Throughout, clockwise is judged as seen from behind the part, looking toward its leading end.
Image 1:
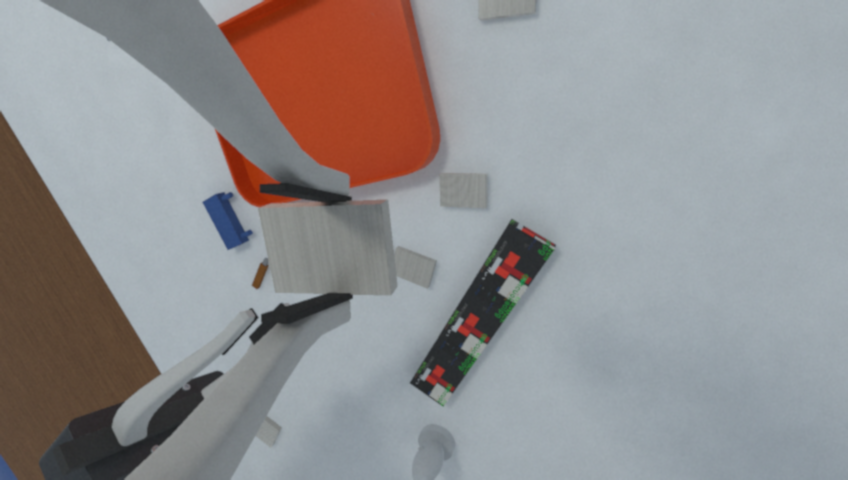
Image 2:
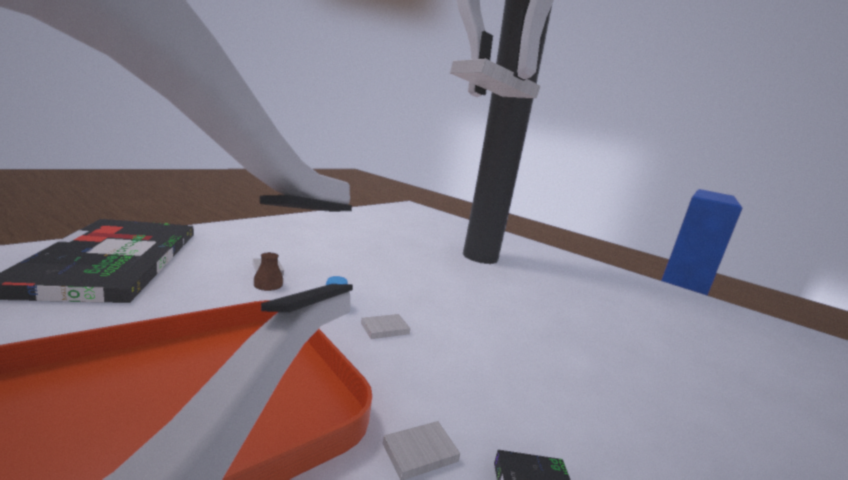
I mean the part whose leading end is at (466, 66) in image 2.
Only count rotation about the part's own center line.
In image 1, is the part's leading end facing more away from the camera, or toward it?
away

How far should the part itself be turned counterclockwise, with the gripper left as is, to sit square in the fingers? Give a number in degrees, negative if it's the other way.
-16
